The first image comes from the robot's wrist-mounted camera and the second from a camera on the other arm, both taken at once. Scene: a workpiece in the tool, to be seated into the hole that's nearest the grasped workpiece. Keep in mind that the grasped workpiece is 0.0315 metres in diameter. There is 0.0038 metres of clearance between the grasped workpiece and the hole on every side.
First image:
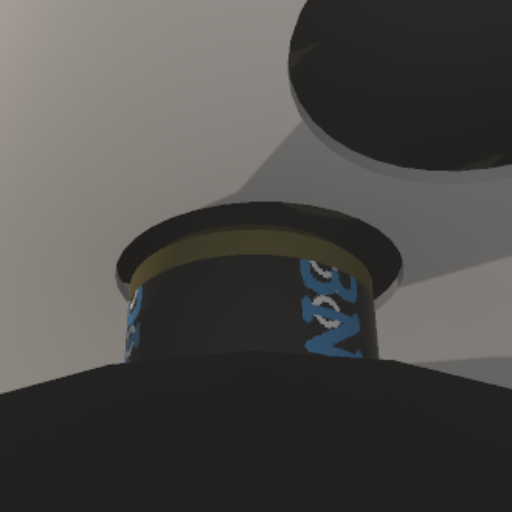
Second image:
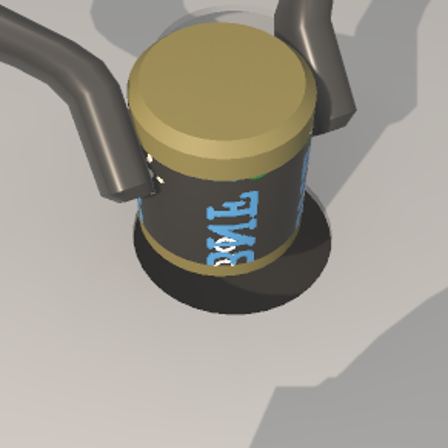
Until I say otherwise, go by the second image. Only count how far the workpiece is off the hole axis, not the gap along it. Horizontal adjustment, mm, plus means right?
2.6 mm
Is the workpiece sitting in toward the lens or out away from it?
out
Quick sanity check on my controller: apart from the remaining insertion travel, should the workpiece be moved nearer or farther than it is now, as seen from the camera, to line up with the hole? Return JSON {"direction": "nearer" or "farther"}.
{"direction": "nearer"}
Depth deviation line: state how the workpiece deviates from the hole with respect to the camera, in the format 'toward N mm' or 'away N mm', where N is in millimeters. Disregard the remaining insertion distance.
away 2.4 mm
